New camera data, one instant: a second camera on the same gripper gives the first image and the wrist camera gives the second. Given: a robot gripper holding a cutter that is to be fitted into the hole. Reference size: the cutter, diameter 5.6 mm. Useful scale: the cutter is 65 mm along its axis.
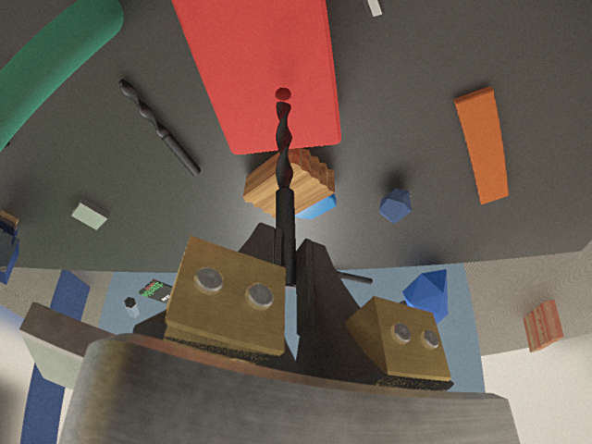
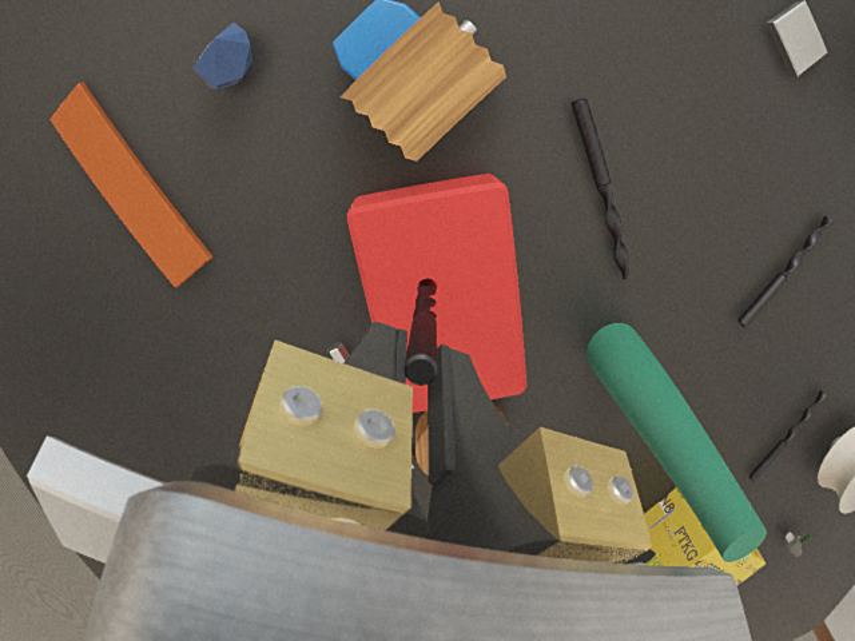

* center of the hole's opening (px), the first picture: (283, 94)
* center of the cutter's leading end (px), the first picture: (283, 104)
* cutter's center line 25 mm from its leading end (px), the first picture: (284, 160)
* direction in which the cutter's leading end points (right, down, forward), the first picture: [-0.03, -0.91, 0.41]
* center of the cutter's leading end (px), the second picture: (426, 290)
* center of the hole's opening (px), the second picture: (427, 287)
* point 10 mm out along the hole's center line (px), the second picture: (428, 301)
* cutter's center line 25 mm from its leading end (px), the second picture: (425, 311)
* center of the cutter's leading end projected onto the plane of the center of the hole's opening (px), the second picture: (425, 284)
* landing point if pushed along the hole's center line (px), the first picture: (284, 96)
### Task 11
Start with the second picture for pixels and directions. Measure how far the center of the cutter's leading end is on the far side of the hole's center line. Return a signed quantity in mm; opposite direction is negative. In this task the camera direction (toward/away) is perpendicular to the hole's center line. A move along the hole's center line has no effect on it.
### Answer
-1.2
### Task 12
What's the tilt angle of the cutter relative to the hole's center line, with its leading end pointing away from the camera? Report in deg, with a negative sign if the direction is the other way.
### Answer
+11
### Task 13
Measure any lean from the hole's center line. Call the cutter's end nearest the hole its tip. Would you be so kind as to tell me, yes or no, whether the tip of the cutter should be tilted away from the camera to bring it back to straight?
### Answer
No
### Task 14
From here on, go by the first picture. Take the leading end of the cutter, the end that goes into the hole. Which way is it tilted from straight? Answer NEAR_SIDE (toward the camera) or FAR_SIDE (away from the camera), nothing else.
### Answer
NEAR_SIDE
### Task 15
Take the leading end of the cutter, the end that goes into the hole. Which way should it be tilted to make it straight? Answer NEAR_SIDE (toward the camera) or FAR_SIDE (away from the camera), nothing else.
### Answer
FAR_SIDE
